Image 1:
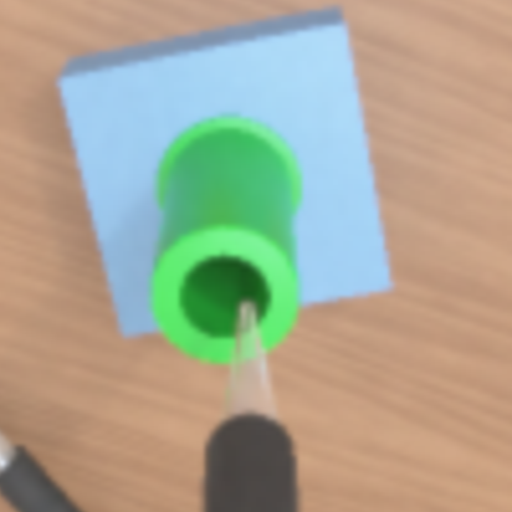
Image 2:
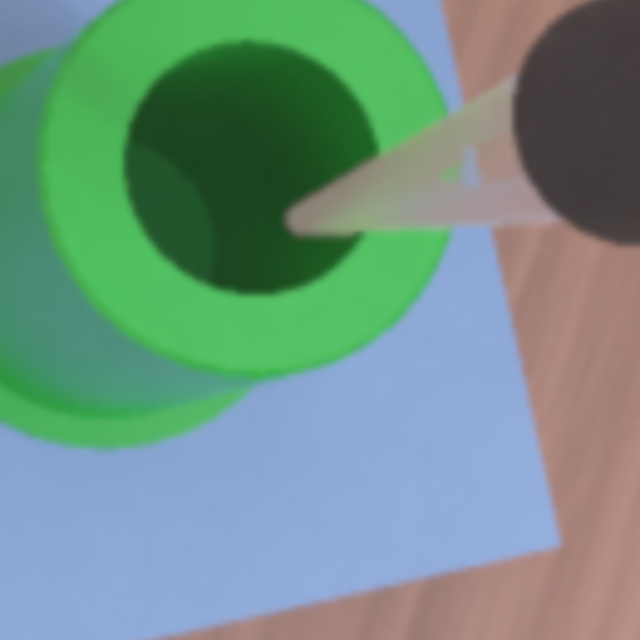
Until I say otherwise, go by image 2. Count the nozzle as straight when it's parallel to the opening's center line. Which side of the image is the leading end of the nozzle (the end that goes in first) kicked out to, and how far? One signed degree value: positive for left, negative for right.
4°

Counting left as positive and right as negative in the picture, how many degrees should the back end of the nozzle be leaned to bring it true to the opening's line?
4°

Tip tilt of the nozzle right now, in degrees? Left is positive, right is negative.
+4°

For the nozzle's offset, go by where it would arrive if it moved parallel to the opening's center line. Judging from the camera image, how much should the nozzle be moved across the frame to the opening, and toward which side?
1.4 mm toward the left

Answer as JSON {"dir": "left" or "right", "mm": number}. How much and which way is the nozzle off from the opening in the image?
{"dir": "right", "mm": 1.4}

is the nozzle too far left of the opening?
no

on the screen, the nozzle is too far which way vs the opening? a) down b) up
a

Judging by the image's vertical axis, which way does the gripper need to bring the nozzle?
Up

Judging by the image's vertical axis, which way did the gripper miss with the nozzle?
Down
